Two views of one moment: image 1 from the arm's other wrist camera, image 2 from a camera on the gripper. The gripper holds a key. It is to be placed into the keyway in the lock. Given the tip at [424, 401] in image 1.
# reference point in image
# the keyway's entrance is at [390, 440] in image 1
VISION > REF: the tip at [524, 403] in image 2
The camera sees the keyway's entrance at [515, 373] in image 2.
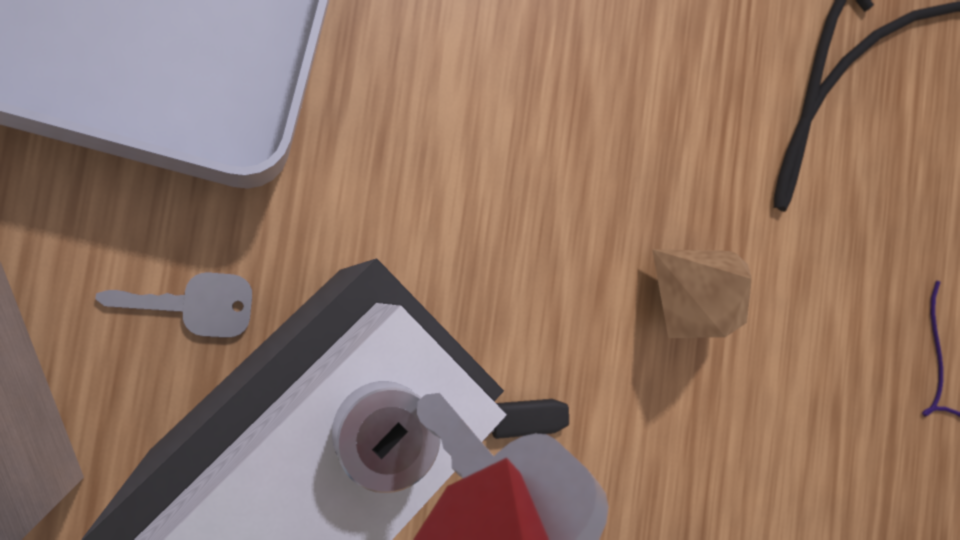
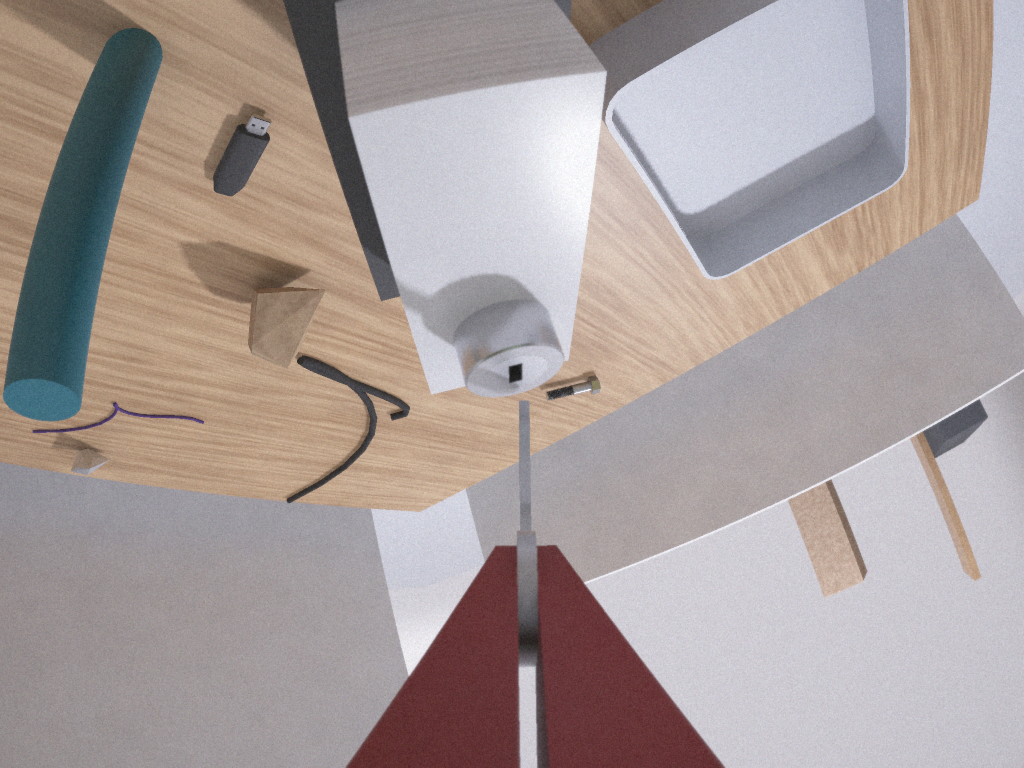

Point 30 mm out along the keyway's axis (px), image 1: [425, 484]
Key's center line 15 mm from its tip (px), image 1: [453, 438]
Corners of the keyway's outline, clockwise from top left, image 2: [508, 366], [522, 362], [522, 379], [509, 383]
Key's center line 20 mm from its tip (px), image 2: [525, 499]
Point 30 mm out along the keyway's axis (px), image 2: [564, 529]
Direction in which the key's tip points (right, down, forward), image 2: [0.00, -0.85, 0.53]
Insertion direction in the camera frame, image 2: [-0.26, -0.86, 0.43]
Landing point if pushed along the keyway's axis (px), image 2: [520, 393]
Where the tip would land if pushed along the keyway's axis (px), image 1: [422, 399]

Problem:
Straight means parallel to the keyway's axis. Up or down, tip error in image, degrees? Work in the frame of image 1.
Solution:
Up 15°

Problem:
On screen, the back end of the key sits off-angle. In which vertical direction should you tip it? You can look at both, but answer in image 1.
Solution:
Up

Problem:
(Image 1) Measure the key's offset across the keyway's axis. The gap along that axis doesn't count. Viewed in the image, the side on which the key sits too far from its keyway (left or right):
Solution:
Right

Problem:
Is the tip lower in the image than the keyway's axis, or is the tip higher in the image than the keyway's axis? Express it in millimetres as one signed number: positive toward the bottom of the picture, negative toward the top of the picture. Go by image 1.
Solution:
-7.1

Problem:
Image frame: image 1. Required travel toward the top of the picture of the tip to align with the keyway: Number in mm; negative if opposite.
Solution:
-7.1

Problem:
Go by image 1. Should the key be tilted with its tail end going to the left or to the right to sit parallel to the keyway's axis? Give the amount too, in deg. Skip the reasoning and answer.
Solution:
6° left

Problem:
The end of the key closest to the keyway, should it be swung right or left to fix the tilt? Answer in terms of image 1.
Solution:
It should be swung right.
